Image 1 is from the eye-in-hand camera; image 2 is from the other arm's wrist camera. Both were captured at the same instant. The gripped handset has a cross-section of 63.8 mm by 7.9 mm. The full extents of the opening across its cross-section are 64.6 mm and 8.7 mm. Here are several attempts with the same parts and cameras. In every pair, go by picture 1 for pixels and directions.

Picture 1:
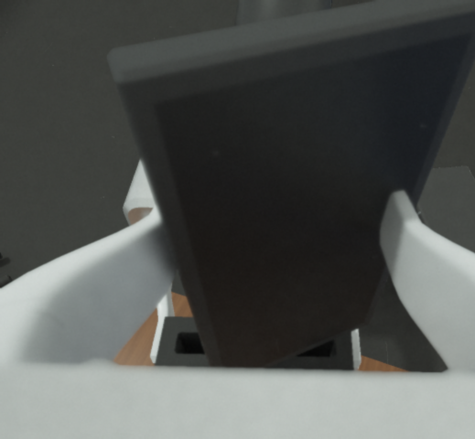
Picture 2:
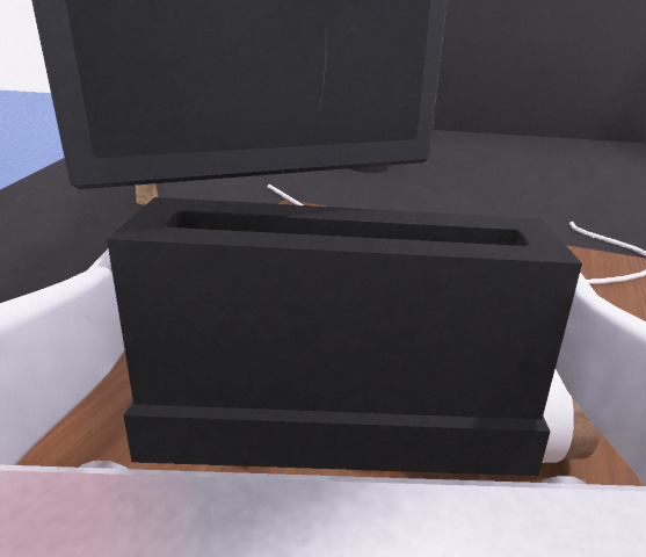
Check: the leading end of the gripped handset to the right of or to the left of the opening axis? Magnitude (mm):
right, 15 mm
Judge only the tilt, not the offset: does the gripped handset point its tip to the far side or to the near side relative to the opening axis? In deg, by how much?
near side, 2.0°
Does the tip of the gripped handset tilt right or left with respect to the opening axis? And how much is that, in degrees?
left, 0.3°
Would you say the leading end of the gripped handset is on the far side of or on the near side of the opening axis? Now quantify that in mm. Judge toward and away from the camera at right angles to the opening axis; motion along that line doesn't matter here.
near side, 4 mm
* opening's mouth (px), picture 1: (256, 344)
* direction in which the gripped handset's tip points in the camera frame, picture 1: [-0.03, 0.63, 0.78]

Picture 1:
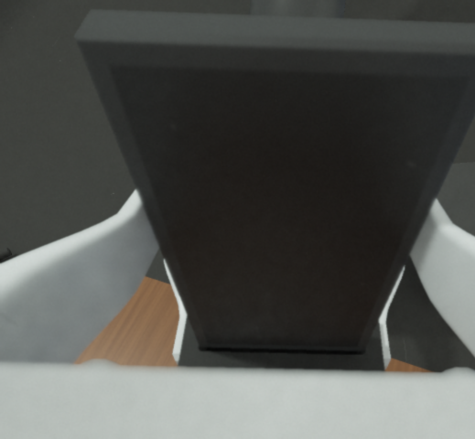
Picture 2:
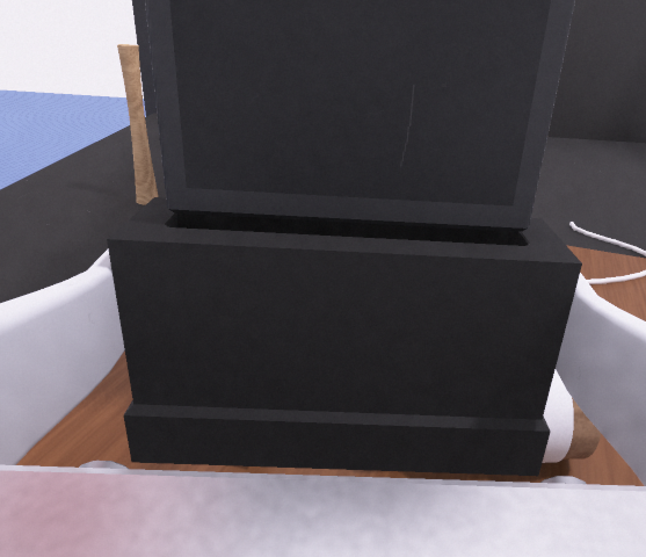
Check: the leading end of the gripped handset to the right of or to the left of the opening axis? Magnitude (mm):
0 mm
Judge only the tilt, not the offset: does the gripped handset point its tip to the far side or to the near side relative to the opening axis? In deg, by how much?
0.0°
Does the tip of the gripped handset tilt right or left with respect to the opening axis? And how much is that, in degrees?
0.0°
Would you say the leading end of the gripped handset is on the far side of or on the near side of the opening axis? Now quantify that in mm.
0 mm
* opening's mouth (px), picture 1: (282, 341)
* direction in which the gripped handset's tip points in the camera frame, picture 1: [-0.03, 0.60, 0.80]
